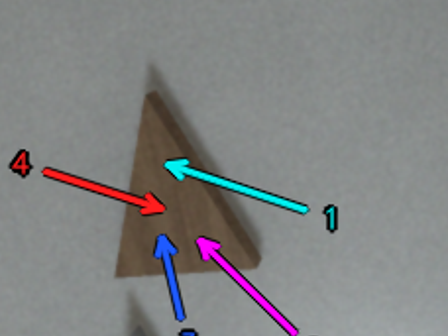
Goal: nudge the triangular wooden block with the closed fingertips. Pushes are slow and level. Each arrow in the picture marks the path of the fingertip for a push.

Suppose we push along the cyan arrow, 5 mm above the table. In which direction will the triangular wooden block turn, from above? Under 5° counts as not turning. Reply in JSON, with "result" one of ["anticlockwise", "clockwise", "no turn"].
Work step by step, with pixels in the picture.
The push goes from [304, 209] to [168, 164].
In the picture, it goes mostly left.
The center of mass is at [177, 213].
The push's line passes above the center of mass.
Pushing left, above the center of mass, turns it counterclockwise.
Answer: {"result": "anticlockwise"}
